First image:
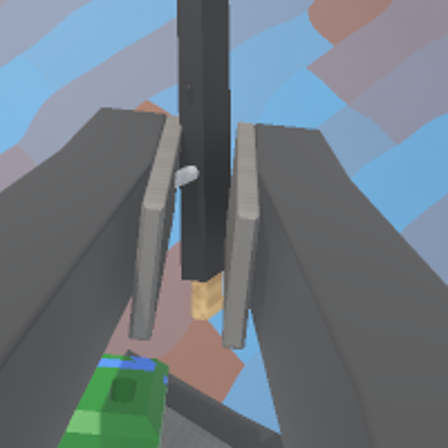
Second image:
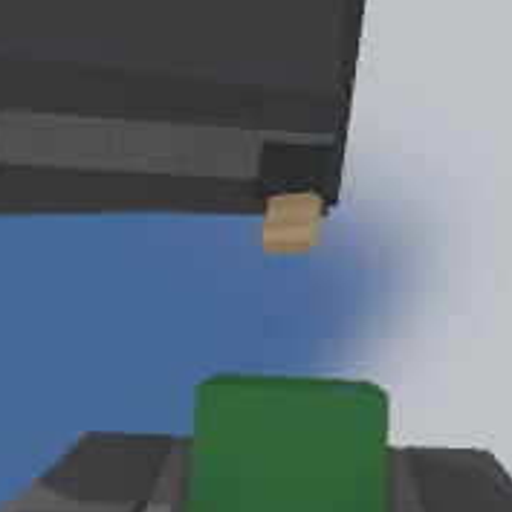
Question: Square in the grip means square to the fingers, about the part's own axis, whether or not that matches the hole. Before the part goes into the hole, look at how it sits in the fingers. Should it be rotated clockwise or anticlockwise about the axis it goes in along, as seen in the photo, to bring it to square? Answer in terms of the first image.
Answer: It should be rotated anticlockwise.

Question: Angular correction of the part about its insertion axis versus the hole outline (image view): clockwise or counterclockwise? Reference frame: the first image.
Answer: counterclockwise

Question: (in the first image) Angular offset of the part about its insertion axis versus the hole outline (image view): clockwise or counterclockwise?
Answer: clockwise

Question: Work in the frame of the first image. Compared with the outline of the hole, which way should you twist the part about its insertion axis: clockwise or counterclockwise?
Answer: Twist it counterclockwise.

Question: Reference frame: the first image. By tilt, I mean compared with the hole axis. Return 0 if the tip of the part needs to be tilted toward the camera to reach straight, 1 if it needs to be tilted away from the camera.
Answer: 1

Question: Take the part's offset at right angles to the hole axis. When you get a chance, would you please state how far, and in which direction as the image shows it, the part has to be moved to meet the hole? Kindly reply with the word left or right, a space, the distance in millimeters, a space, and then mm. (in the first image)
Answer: left 10.5 mm

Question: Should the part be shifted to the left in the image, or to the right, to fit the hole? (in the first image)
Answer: It should be shifted to the left.

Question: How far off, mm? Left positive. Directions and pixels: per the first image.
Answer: -10.5 mm

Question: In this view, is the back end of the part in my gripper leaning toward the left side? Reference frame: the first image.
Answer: Yes

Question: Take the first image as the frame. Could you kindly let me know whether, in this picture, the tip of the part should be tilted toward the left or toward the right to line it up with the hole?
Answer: The tip should be tilted toward the left.
